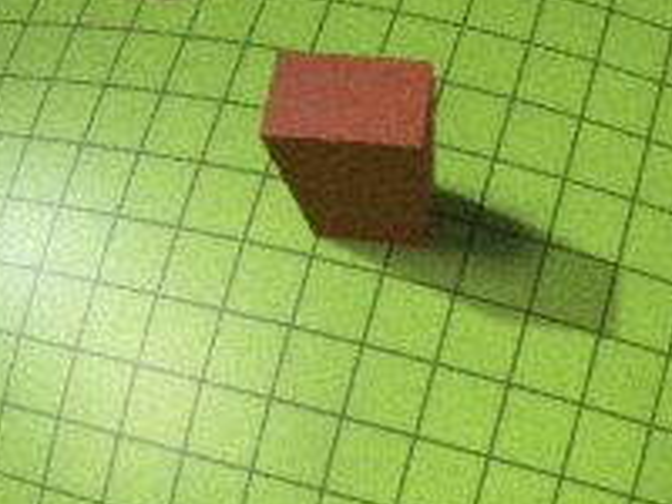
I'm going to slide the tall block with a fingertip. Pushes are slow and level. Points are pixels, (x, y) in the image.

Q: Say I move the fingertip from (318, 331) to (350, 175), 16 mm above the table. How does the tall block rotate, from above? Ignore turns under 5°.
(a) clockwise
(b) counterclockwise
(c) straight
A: a
